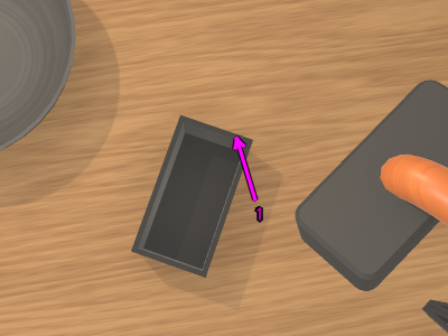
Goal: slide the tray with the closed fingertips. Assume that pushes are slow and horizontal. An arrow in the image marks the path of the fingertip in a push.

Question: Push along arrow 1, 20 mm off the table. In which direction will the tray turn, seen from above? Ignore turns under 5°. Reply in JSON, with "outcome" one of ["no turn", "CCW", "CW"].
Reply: {"outcome": "CCW"}
